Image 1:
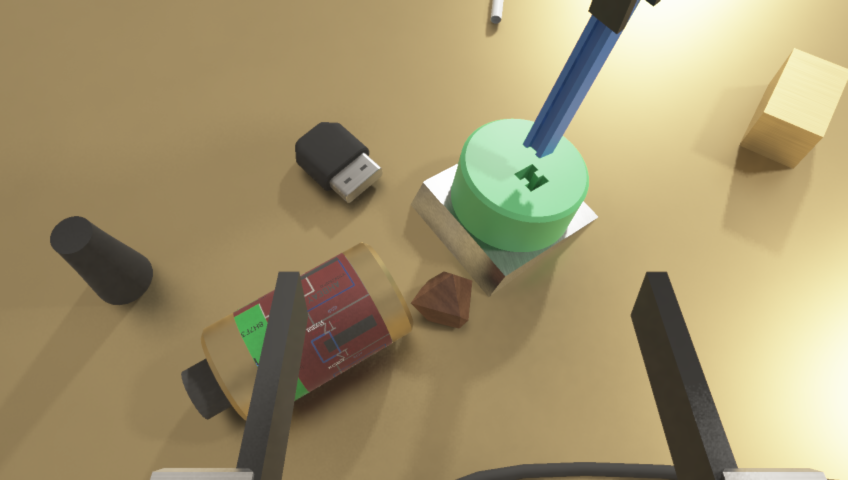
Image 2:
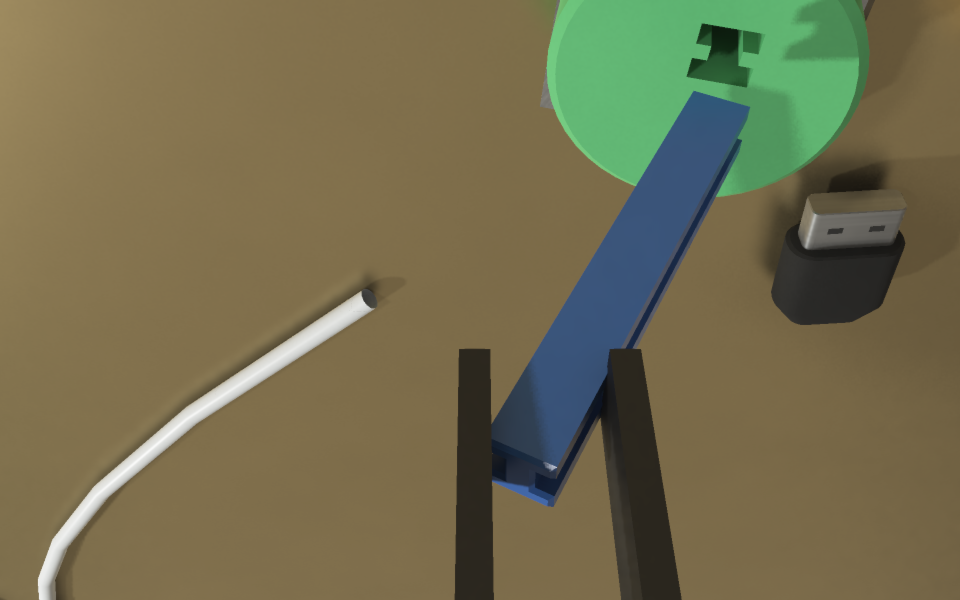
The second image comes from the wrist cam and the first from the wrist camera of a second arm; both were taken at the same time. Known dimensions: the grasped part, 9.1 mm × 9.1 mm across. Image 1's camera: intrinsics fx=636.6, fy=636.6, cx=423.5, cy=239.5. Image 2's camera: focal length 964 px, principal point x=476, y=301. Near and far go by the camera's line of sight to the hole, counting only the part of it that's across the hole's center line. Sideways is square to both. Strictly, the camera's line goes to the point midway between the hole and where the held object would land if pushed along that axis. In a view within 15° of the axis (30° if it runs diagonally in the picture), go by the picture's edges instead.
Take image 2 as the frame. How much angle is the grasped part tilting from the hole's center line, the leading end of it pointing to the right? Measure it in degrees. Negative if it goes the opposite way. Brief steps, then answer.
Leading end at x=717, y=119
50 mm back along its center line: x=592, y=341
If it were straight, that would be at x=712, y=359
The difference has a component of 120.9 px to the left
At about 8.04 px/mm, that's 120.9 / 8.04 = 15.0 mm
Its rear end leans asin(15.0 / 50) = 17° that way, so its leading end points to the right
Answer: 17
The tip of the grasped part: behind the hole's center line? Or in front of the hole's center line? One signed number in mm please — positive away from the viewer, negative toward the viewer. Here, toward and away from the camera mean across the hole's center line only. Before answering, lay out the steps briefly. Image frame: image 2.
Image 2: leading end at x=717, y=119, hole at x=724, y=56
Image 1: leading end at x=537, y=149, hole at x=531, y=177
Let g be the gap along the axis, d the offset away from image 2's camera, and s the offset to the right in image 2
s ≈ -0.9 mm
In image 2 it looks 9.7 mm out along the axis: 0.53 g + 0.85 d = 9.7
In image 1 it looks -2.6 mm across the axis (right is positive): -0.97 d - 0.25 s = -2.6
Solving: g = 13.6 mm, d = 2.9 mm
Answer: 2.9
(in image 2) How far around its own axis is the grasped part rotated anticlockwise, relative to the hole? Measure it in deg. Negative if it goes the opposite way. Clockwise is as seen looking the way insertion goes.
5
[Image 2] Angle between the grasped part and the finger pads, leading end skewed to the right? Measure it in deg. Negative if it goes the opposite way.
28
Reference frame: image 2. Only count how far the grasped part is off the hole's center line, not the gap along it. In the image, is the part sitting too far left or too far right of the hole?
Left
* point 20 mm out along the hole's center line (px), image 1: x=546, y=144
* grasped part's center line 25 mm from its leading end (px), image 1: x=567, y=94
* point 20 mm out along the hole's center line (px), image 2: x=723, y=128
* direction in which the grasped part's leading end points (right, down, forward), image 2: [0.46, -0.68, 0.57]
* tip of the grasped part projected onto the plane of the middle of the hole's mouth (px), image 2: x=718, y=71
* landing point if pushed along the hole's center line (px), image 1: x=527, y=172
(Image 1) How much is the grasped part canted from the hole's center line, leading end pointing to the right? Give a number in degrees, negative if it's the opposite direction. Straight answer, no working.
-4
